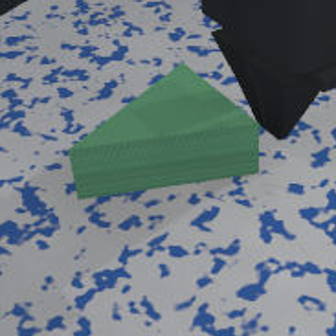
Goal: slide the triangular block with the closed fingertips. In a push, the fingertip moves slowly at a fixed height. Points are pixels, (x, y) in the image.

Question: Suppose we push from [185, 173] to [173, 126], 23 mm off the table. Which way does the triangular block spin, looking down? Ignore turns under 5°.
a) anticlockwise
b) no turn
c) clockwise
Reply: b
